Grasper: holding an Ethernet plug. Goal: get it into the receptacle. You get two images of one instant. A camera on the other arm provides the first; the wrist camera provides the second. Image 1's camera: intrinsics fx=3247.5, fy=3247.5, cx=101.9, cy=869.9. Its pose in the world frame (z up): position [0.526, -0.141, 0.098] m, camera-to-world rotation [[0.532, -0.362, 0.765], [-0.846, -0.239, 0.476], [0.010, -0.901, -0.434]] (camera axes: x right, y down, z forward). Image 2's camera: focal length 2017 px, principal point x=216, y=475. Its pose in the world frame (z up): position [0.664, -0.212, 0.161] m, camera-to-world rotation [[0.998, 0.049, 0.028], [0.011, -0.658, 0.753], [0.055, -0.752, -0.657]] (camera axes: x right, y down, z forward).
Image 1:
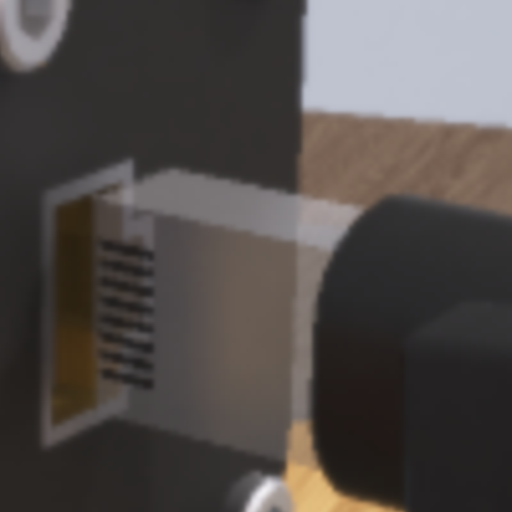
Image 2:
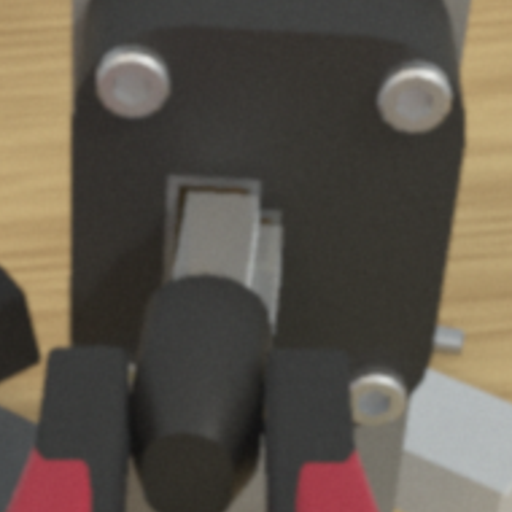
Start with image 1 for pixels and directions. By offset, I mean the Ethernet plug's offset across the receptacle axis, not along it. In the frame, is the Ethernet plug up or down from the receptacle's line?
It's up from the line in the frame.

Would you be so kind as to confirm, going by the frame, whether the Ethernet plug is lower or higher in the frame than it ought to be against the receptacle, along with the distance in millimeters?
Higher, 1.1 mm

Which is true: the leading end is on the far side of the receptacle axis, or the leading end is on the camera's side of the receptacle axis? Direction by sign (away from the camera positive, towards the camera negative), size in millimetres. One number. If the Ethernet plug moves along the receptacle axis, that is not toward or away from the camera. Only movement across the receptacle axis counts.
+0.9

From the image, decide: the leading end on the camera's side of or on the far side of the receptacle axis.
Far side

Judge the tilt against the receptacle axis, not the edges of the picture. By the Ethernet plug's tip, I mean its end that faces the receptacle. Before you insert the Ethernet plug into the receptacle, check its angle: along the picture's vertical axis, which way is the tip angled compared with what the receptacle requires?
Up

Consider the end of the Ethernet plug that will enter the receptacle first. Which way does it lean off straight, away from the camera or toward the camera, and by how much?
Away from the camera, 4°

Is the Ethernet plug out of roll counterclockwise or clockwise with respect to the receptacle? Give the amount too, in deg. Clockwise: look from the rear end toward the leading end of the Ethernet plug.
3° counterclockwise

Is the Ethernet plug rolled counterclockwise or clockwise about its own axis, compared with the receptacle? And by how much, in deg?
3° counterclockwise
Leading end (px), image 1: x=129, y=289
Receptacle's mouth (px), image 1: x=86, y=304
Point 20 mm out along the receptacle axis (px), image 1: x=424, y=366
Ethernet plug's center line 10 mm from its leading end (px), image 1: x=286, y=326
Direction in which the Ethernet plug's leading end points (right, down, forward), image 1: [-0.80, -0.28, 0.53]
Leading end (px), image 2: x=223, y=243
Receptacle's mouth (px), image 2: x=210, y=238
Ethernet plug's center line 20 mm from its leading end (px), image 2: x=203, y=375
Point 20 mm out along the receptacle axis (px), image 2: x=207, y=366
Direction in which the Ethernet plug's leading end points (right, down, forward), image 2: [0.09, -0.67, 0.74]
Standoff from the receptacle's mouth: 1.9 mm
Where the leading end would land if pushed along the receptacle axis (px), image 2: x=223, y=232
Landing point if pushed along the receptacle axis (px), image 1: x=99, y=284

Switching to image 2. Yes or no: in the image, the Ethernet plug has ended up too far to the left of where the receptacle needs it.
No

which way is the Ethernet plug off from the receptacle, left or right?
right
